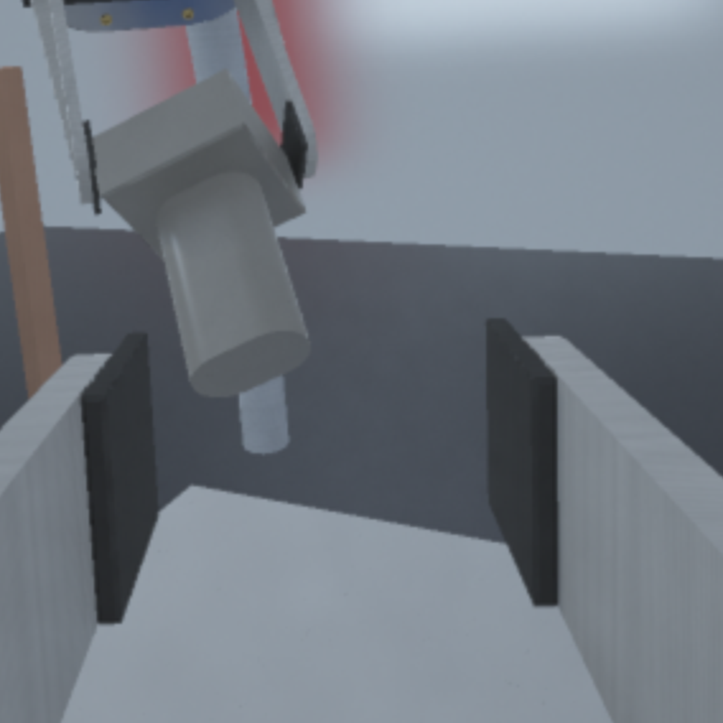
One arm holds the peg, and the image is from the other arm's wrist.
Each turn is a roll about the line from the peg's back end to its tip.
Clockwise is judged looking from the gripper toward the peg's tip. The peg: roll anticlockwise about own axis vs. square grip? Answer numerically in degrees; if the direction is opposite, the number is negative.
-29
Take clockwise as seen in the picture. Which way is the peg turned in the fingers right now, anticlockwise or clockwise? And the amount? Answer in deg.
29° anticlockwise
